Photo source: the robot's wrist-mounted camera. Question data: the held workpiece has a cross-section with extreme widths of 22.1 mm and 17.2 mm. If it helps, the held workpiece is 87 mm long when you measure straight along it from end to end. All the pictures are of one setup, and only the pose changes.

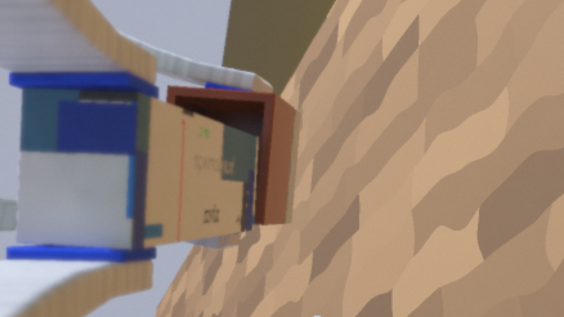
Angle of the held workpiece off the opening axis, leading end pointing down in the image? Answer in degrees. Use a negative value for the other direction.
-1
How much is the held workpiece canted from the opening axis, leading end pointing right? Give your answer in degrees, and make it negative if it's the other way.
0
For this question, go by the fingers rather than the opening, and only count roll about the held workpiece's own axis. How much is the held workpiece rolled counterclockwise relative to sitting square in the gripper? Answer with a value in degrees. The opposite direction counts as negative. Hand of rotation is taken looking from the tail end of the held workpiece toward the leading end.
-2
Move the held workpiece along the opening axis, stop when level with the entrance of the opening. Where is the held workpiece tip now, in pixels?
[223, 182]
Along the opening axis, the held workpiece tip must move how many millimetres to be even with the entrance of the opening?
Hard to tell from nearly end-on: roughly 0 to 6 mm. A look from the side would settle it.

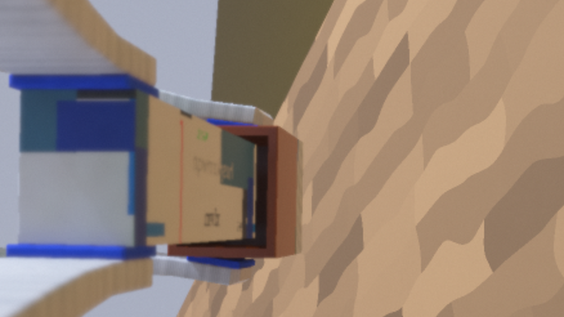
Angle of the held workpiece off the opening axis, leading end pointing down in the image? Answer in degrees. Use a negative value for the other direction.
0
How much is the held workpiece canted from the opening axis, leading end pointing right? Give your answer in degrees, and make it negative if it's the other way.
0
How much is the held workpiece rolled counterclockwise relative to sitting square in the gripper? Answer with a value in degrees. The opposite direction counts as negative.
0
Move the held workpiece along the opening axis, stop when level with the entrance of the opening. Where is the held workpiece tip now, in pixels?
[222, 191]
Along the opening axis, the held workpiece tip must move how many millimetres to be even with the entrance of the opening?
Hard to tell from nearly end-on: roughly 0 to 6 mm. A look from the side would settle it.

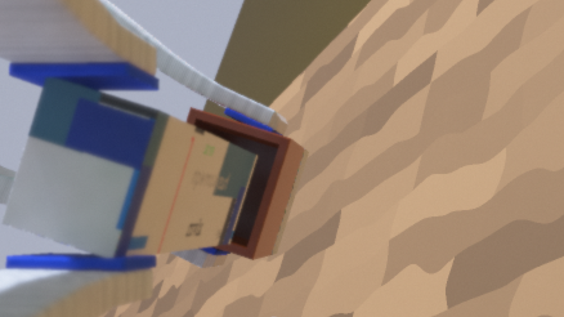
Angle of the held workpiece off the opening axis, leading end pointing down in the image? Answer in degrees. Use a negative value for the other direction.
0
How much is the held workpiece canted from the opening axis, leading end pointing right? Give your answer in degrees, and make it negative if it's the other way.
0
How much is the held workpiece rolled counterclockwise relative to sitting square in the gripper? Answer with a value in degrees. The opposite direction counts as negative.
-17
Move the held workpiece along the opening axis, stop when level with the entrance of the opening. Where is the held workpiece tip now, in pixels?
[218, 190]
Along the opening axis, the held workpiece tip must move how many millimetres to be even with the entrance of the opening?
Hard to tell from nearly end-on: roughly 0 to 14 mm. A look from the side would settle it.

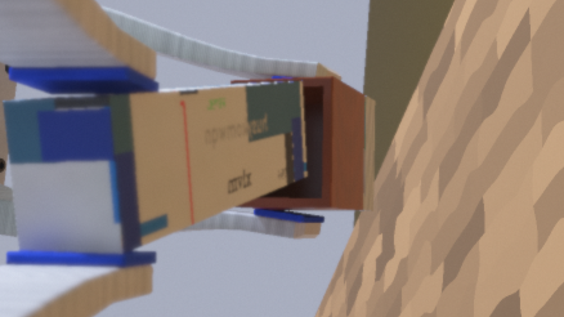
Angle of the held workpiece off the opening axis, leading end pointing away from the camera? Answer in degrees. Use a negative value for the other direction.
3
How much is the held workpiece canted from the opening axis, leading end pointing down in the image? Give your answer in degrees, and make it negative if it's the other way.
-10
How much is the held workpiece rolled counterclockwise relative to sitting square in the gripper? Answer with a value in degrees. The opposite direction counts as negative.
1
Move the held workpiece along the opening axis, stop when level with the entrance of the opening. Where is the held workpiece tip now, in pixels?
[284, 134]
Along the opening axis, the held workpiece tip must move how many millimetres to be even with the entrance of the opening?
10 mm
